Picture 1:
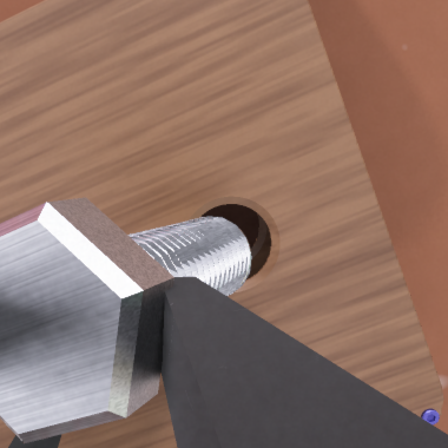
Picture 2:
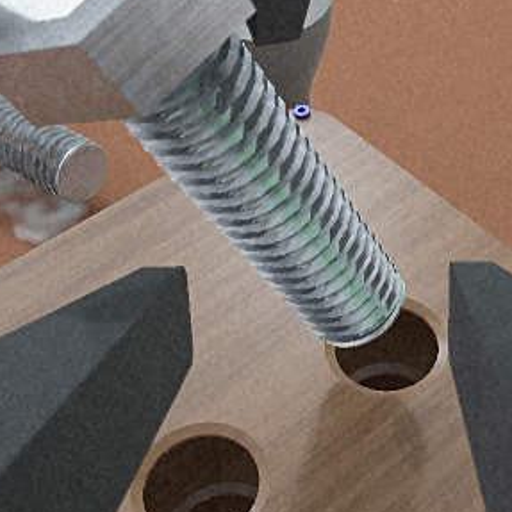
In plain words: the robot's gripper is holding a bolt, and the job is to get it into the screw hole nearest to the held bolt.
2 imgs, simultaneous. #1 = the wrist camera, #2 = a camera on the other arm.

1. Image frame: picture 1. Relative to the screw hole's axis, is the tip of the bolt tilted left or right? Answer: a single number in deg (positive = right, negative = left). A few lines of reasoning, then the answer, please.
Tip at (212, 256)
50 mm back along its center line: (122, 293)
If it were straight, that would be at (228, 318)
The difference has a component of 107.0 px left
At about 5.79 px/mm, that's 107.0 / 5.79 = 18.5 mm
Its back end leans asin(18.5 / 50) = 22° that way, so its tip points right
Answer: 22
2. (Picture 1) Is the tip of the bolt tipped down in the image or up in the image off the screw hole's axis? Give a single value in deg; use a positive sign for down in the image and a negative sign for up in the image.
3
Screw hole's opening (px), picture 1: (230, 245)
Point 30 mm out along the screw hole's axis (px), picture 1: (241, 272)
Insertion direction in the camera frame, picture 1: [0.09, -0.27, 0.96]
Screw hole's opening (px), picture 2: (386, 343)
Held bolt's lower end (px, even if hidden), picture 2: (357, 304)
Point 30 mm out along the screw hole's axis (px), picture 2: (384, 245)
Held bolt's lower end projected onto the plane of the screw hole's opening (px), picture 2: (360, 350)
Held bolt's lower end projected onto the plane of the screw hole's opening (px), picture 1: (208, 244)
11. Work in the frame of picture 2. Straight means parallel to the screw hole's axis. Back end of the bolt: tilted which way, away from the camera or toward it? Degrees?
Toward the camera, 3°
